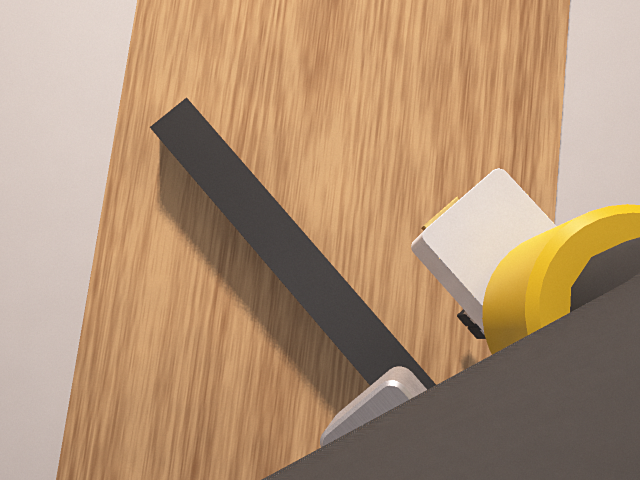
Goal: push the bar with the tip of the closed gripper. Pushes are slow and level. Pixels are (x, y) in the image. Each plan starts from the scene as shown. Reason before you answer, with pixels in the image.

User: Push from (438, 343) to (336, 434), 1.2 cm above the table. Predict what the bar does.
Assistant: Center of mass: (303, 270)
Looking along the push, its line passes 8.4 cm left of the center of mass.
Pushing on the left turns it clockwise.
Answer: It slides, and turns clockwise by about 25° (seen from above).

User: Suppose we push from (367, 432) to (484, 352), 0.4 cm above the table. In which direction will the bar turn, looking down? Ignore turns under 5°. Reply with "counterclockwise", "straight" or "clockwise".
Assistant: Center of mass: (303, 270)
Looking along the push, its line passes 10.0 cm right of the center of mass.
Pushing on the right turns it counterclockwise.
Answer: counterclockwise

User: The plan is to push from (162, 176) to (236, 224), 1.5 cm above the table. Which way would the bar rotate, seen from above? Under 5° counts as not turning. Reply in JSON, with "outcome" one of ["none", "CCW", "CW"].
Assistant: Center of mass: (303, 270)
Looking along the push, its line passes 0.1 cm left of the center of mass.
That leaves almost no lever to turn it.
Answer: {"outcome": "none"}

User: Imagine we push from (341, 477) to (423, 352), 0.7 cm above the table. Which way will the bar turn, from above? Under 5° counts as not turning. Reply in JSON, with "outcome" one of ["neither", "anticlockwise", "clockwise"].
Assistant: Center of mass: (303, 270)
Looking along the push, its line passes 8.6 cm right of the center of mass.
Pushing on the right turns it counterclockwise.
Answer: {"outcome": "anticlockwise"}

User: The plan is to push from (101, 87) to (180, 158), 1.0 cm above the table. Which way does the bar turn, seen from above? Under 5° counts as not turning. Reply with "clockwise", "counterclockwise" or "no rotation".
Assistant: Center of mass: (303, 270)
The line of the push goes through the center of mass.
That leaves almost no lever to turn it.
Answer: no rotation
